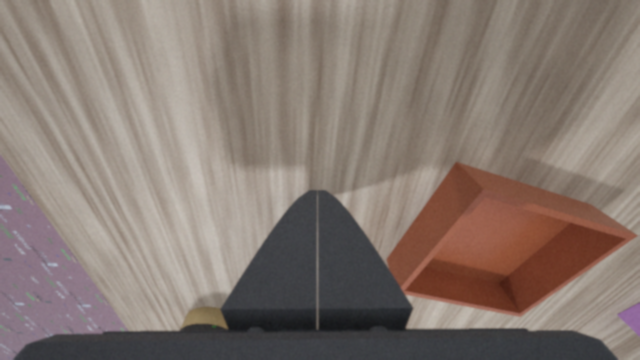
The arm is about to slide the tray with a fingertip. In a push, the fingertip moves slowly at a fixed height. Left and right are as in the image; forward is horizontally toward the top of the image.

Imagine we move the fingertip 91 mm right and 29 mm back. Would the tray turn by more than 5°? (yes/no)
no
